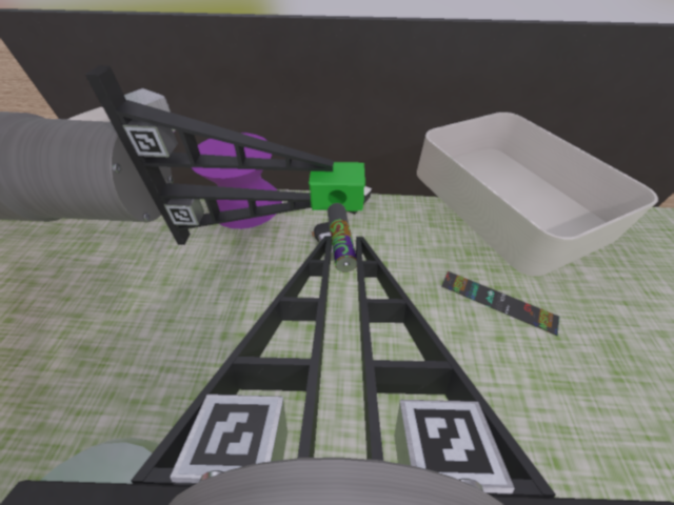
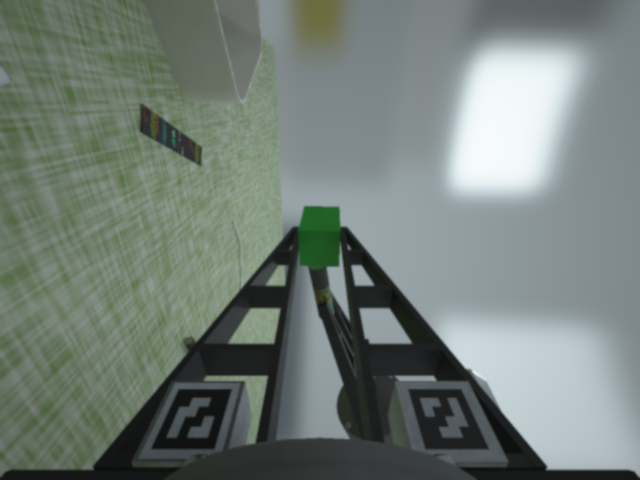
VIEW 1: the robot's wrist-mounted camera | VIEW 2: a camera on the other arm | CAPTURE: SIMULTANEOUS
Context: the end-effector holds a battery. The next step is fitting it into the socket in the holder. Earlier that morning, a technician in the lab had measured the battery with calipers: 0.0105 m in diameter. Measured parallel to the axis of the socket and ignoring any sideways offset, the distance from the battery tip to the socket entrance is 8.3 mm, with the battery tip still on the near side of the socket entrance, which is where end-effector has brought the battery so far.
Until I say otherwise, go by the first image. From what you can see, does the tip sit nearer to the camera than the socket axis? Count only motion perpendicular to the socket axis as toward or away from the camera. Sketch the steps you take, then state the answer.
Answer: The first image: tip at [336, 210], socket at [337, 197]
The second image: tip at [317, 264], socket at [321, 251]
Let g be the gap along the axis, d the offset away from the first image's camera, and s the offset to the right in the first image
s ≈ -0.3 mm
In the first image it looks 7.2 mm out along the axis: 0.63 g + 0.78 d = 7.2
In the second image it looks 7.2 mm out along the axis: 0.86 g - 0.52 s = 7.2
Solving: g = 8.2 mm, d = 2.6 mm
Answer: no
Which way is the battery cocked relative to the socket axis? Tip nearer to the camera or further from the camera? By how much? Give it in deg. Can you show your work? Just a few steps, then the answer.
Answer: Tip at [336, 210]
30 mm back along its center line: [342, 245]
If it were straight, that would be at [334, 250]
The difference has a component of 5.4 px nearer to the camera
At about 1.35 px/mm, that's 5.4 / 1.35 = 4.0 mm
Its tail end leans asin(4.0 / 30) = 8° that way, so its tip points further from the camera
Answer: 8° further
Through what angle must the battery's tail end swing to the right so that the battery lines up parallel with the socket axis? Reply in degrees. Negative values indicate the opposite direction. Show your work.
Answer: Tip at [336, 210]
30 mm back along its center line: [342, 245]
If it were straight, that would be at [334, 250]
The difference has a component of 7.8 px to the right
At about 2.03 px/mm, that's 7.8 / 2.03 = 3.8 mm
Its tail end leans asin(3.8 / 30) = 7° that way, so its tip points to the left
Answer: -7
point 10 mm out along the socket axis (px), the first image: [336, 209]
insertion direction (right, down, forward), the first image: [0.03, -0.76, 0.65]
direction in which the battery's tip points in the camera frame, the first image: [-0.11, -0.66, 0.74]
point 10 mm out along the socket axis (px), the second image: [321, 266]
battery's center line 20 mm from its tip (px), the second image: [321, 289]
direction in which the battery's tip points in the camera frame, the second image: [-0.13, -0.80, -0.58]
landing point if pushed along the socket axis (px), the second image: [316, 252]
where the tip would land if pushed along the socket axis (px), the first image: [336, 201]
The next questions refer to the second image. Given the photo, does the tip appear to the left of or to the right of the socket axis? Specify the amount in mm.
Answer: 2.6 mm left
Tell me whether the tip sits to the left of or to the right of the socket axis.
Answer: left
